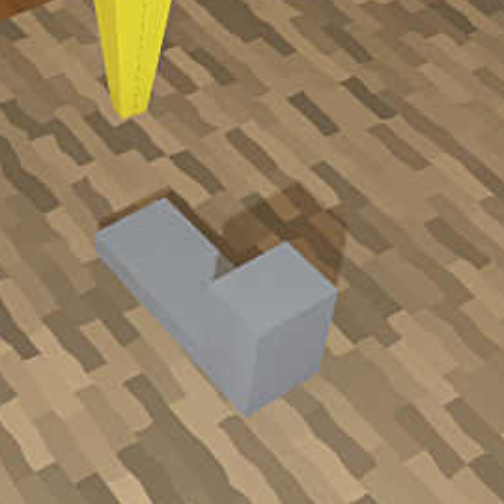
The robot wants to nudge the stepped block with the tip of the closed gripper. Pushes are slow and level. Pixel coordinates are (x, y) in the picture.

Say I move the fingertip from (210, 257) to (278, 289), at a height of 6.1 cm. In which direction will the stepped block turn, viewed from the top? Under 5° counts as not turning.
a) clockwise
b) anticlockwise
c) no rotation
c
